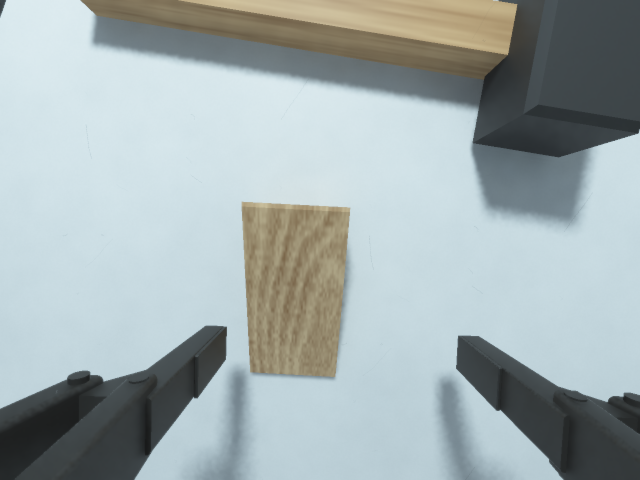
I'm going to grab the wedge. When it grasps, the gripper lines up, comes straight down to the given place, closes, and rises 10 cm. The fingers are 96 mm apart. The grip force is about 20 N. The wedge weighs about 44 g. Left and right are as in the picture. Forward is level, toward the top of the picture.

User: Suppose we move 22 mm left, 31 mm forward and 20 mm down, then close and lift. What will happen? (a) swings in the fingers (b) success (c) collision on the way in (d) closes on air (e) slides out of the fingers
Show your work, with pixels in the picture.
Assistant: Open fingertips: (194, 264) and (393, 271)
Their height above the table: 15 mm
Way in: clear.
The fingers overlap it by 12 mm from their tips.
Width at the pads: 44 mm
Once gripped, the pads press on it head-on.
Weight: about 44 g
Center of mass: (296, 272), 3 mm horizontally from the middle of where it's gripped
The pads can hold that.
Answer: b

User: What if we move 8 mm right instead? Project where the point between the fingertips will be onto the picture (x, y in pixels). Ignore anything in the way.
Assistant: (360, 347)

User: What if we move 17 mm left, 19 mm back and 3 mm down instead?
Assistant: (301, 388)

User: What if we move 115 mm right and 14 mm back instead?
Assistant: (617, 381)
